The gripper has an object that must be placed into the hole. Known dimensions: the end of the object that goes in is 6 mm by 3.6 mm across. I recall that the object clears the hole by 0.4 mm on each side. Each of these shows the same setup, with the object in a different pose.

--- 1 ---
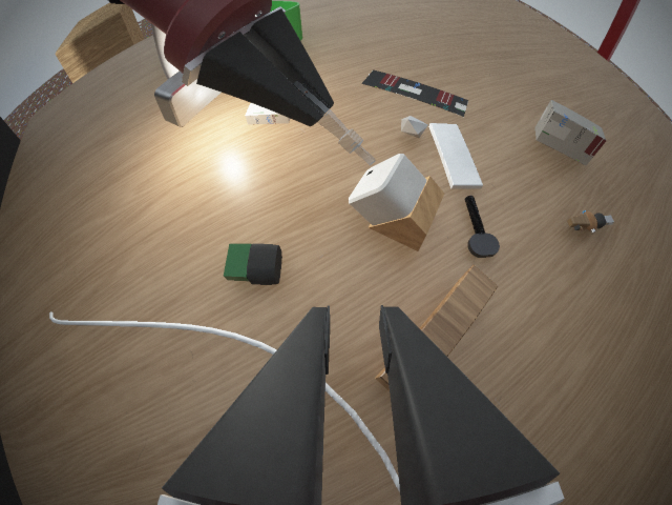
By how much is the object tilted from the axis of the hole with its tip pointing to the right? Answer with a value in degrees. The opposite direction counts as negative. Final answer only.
+0.5
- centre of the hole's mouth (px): [370, 172]

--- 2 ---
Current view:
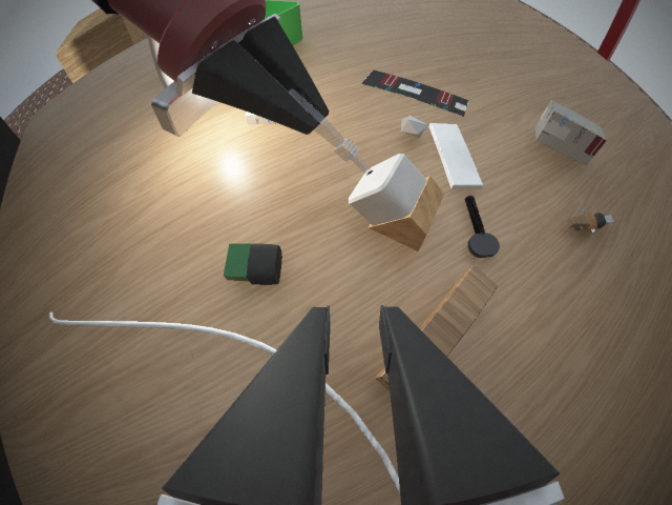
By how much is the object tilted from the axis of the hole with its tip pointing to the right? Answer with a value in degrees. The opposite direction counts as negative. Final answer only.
0.0
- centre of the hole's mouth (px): [370, 172]

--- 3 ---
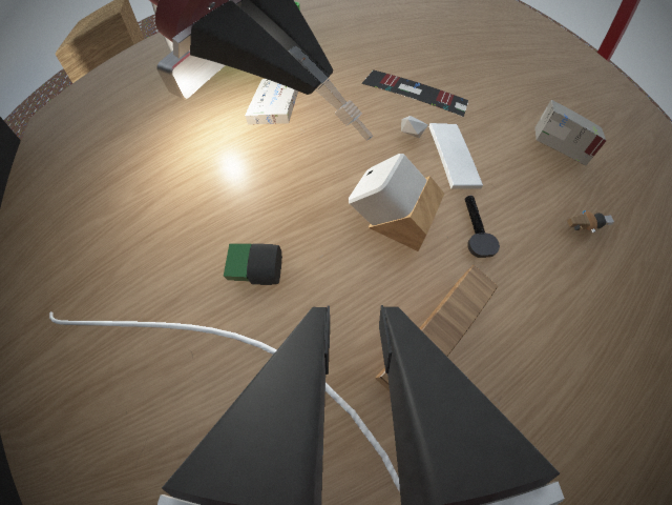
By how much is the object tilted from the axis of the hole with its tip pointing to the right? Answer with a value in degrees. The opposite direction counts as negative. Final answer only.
-4.2
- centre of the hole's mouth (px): [370, 172]

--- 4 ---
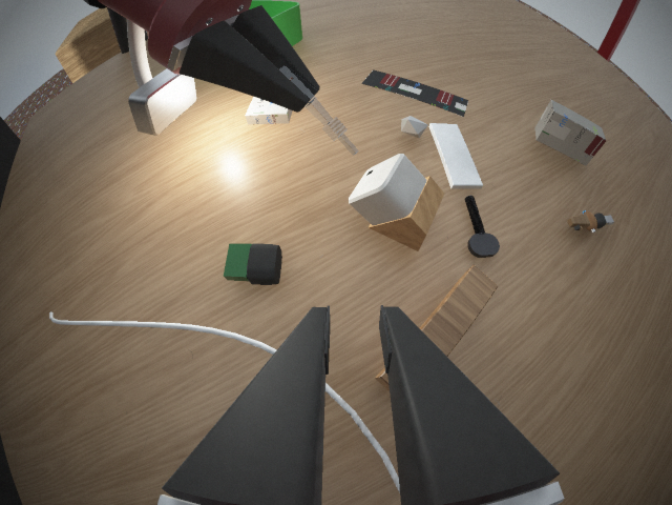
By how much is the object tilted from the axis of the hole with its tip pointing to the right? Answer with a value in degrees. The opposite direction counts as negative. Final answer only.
-4.7
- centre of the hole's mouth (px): [370, 172]

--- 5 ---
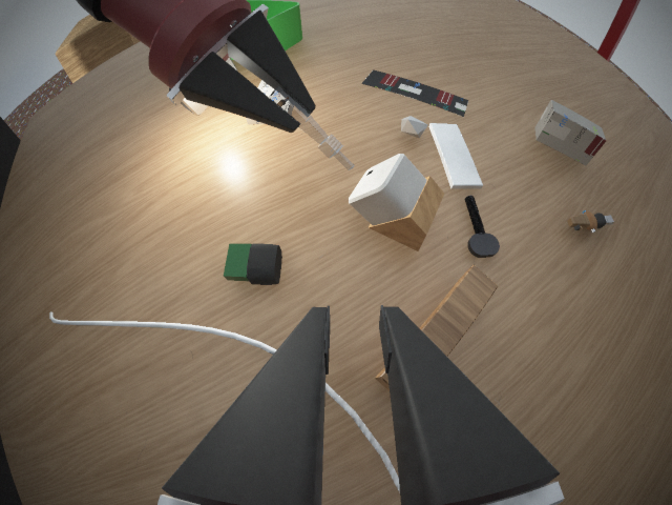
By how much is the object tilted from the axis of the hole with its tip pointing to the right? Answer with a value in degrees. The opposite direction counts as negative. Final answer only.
-1.8
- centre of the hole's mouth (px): [370, 172]

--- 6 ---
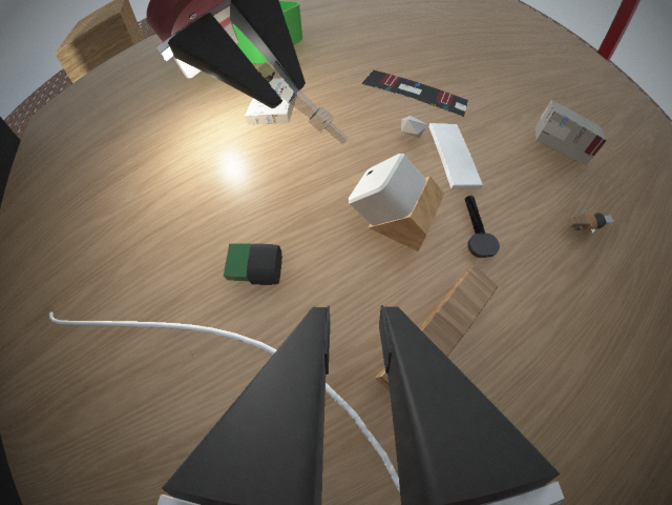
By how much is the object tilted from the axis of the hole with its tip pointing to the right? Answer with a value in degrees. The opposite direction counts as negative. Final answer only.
+1.7
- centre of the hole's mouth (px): [370, 172]
